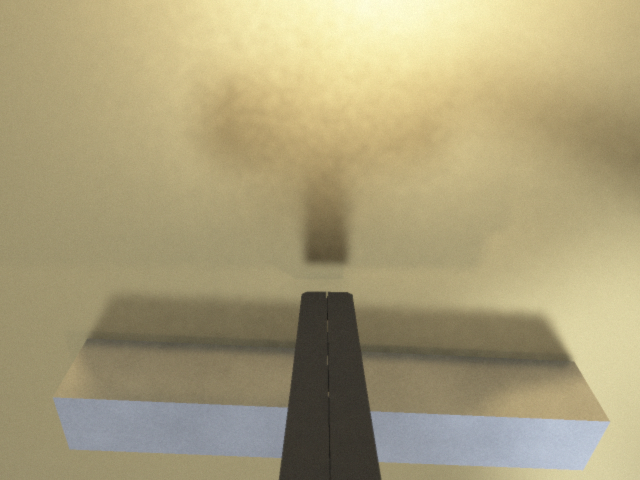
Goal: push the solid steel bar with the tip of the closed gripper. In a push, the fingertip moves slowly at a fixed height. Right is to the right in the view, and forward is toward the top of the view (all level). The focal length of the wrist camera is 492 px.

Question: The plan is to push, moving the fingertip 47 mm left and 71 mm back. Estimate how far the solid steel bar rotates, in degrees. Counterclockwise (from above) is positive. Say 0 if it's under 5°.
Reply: 29

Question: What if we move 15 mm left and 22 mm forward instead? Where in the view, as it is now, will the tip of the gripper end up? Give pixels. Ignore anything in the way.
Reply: (265, 227)
